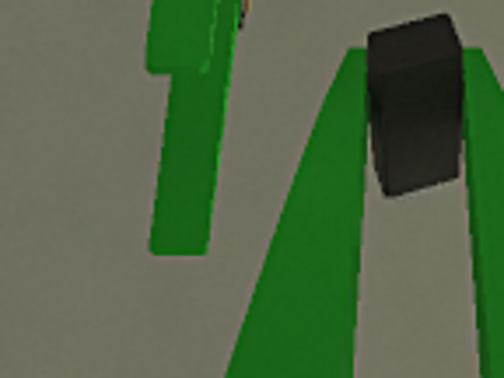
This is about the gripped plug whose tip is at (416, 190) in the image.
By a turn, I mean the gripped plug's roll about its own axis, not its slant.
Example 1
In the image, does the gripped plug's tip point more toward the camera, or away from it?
Away

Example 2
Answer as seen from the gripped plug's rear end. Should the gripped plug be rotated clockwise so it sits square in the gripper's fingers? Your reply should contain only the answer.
Yes
